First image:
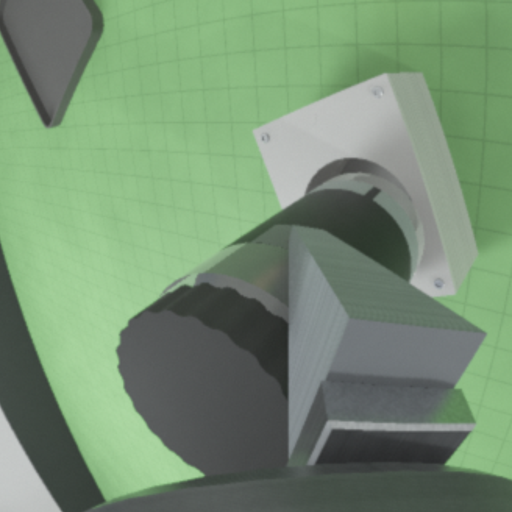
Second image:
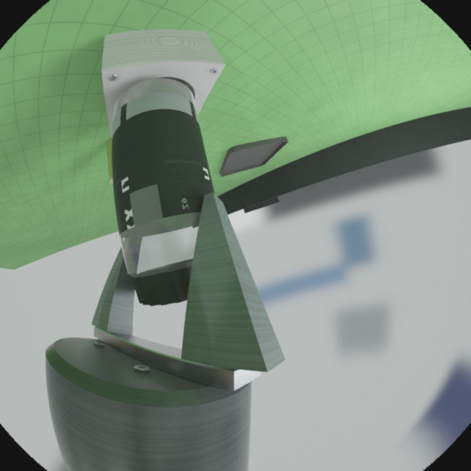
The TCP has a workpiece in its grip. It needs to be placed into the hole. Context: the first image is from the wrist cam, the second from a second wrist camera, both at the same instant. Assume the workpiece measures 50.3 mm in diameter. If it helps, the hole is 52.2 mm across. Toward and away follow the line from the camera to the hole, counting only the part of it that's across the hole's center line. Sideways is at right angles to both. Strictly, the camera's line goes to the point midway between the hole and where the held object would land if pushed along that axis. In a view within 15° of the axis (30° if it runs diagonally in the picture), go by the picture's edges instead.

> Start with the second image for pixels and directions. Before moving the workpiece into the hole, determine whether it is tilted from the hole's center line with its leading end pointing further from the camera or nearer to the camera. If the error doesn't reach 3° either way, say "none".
Further
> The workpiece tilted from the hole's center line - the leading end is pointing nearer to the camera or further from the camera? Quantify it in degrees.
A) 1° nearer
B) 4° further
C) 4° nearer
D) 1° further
B
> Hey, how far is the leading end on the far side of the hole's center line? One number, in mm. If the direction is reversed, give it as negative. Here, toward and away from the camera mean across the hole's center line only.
-5.5
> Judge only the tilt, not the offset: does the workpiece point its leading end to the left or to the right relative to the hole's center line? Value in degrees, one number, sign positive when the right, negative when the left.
7
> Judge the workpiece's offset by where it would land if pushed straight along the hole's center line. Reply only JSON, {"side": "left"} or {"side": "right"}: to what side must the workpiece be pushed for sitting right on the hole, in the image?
{"side": "right"}
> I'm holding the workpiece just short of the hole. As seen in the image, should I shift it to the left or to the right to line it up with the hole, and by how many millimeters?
To the right, 2.0 mm
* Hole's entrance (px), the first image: (356, 220)
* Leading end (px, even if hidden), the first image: (362, 233)
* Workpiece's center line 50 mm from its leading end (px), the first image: (313, 289)
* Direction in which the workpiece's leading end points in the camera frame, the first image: [0.45, -0.40, 0.80]
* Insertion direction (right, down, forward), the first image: [0.57, -0.38, 0.73]
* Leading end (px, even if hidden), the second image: (153, 106)
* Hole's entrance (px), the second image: (156, 105)
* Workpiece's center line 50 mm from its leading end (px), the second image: (160, 175)
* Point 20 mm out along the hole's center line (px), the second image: (162, 128)
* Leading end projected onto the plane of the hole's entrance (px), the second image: (152, 101)
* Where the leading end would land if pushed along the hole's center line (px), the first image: (367, 230)
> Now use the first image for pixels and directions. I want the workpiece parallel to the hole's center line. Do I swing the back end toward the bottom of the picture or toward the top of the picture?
Up
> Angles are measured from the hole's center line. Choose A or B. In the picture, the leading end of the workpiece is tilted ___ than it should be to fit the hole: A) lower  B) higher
B
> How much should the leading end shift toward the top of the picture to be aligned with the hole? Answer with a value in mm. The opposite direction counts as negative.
5.7
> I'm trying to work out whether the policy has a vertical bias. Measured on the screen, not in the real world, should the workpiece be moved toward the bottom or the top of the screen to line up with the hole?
Top
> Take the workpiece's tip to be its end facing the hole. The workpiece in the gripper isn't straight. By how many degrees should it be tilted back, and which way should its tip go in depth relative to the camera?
6°, tip toward the camera
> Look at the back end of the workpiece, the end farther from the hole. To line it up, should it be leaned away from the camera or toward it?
Away
